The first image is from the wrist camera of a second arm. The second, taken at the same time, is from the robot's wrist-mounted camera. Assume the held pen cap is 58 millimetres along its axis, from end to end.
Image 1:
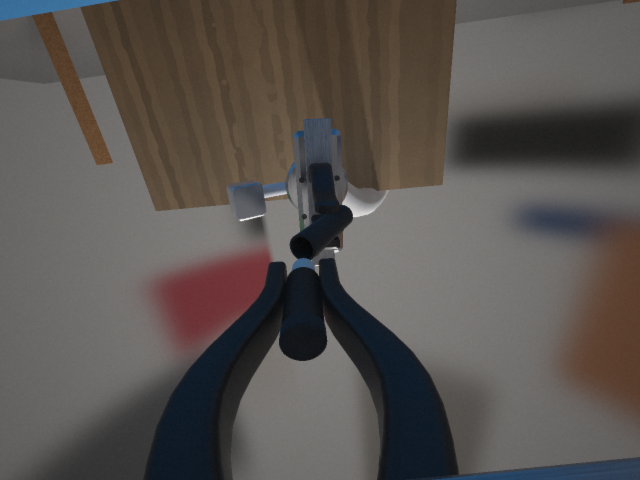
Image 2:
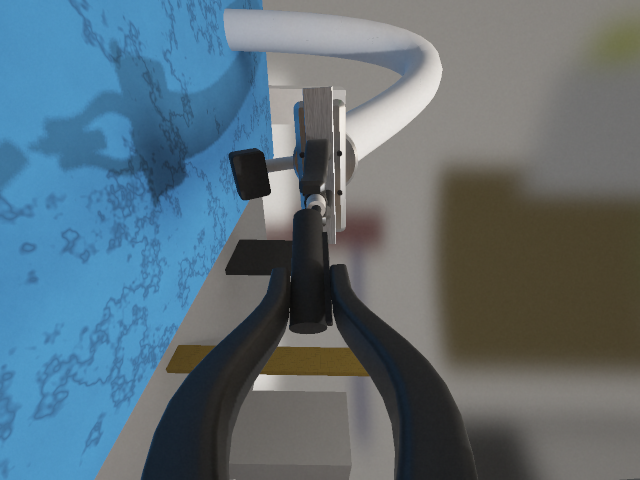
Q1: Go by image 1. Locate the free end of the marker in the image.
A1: (303, 260)
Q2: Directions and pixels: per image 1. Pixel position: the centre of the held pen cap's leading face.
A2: (302, 248)
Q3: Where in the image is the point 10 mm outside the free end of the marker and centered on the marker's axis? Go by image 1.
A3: (303, 252)
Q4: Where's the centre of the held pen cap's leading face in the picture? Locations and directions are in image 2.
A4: (307, 217)
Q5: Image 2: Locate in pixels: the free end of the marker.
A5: (316, 214)
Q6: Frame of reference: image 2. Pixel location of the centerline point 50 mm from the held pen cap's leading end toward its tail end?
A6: (308, 310)
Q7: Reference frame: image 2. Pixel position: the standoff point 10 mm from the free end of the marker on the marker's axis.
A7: (316, 221)
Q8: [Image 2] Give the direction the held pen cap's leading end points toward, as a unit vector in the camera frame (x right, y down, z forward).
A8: [-0.03, -0.82, 0.58]
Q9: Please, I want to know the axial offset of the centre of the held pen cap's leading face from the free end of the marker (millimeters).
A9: 5.0 mm
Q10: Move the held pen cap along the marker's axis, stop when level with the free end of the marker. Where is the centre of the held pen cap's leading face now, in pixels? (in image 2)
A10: (307, 214)
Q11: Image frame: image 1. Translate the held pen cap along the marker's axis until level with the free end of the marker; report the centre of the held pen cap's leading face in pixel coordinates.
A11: (302, 252)
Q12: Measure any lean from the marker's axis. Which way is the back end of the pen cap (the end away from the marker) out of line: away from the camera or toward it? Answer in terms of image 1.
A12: Toward it
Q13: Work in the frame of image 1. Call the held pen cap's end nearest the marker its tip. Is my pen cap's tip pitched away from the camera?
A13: Yes.
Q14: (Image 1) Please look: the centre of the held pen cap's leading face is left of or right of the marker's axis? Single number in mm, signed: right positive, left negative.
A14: -0.7
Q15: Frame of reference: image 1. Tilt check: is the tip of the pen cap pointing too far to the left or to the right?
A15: left
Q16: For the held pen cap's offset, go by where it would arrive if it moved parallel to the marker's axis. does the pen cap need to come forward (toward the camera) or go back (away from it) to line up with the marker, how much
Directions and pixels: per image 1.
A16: back, 4.6 mm
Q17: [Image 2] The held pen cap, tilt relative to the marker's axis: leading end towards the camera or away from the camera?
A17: Towards
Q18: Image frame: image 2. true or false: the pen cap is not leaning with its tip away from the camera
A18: true
